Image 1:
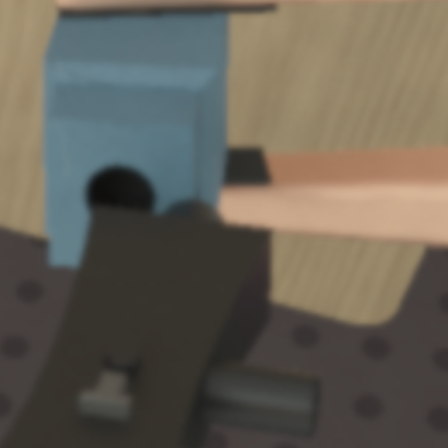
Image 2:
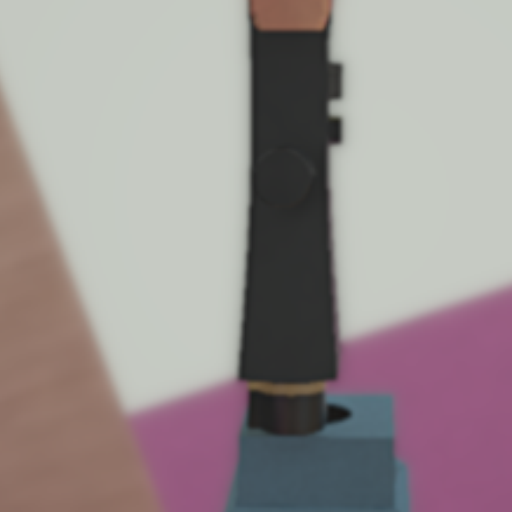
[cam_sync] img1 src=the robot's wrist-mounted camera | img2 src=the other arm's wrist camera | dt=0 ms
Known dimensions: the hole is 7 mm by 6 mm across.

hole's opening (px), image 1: (119, 196)
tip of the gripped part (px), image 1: (194, 228)
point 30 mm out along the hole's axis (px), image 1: (73, 408)
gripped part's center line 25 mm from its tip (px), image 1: (125, 401)
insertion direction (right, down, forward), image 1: [0.13, -0.36, 0.92]
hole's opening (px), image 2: (319, 413)
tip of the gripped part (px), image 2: (292, 428)
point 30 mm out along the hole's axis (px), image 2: (318, 82)
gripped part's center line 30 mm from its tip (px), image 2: (292, 78)
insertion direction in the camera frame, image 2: [0.00, 0.98, 0.19]
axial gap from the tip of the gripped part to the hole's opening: 0.9 mm
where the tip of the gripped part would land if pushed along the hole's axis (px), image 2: (292, 437)
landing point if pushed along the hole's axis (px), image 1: (195, 223)
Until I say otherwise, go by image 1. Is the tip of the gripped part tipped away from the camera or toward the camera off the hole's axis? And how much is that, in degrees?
toward, 1 deg
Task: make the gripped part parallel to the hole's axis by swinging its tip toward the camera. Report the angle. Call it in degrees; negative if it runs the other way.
-1
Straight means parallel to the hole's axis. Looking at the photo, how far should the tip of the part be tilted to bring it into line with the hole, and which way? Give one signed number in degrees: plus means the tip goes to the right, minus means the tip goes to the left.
-7°
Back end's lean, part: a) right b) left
b
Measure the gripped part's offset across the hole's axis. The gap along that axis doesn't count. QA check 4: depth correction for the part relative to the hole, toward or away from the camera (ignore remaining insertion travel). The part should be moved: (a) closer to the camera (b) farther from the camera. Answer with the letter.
a
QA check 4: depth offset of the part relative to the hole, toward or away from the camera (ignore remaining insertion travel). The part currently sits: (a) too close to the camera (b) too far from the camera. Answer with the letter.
b
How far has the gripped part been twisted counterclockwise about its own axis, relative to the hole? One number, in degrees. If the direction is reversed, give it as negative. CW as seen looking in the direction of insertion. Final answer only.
0
